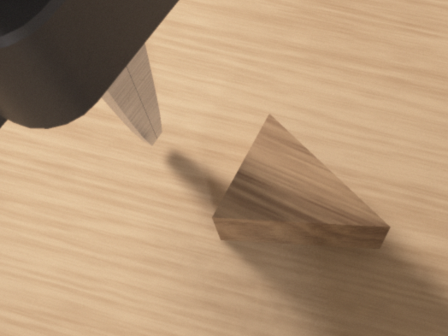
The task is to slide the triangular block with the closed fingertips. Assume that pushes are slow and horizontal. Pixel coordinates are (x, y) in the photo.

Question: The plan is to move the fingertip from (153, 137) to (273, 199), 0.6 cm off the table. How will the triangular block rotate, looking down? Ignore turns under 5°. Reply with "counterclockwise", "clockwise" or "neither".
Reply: neither

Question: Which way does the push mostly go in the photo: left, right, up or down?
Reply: right
